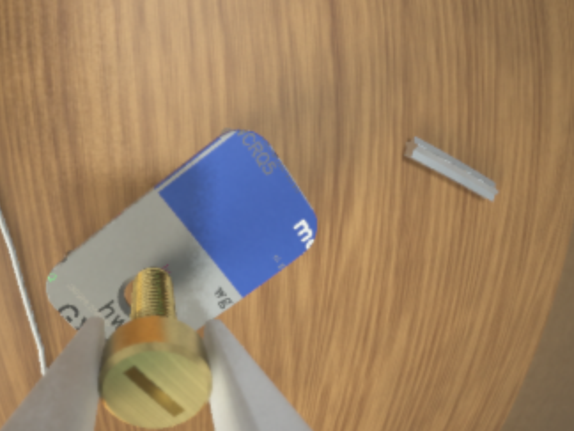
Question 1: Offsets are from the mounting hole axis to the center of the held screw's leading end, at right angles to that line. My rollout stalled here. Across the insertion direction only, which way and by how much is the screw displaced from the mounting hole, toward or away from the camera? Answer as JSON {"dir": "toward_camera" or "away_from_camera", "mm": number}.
{"dir": "toward_camera", "mm": 4.8}

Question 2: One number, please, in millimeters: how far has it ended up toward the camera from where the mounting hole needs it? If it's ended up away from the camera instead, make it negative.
+4.8 mm

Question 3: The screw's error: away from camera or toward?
Toward the camera.

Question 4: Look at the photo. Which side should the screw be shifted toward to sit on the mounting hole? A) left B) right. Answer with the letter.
A

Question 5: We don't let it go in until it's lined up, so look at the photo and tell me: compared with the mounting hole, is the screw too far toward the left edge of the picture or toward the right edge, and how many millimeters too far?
Toward the right edge, 2.5 mm

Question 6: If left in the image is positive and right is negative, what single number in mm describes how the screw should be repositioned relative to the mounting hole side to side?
+2.5 mm
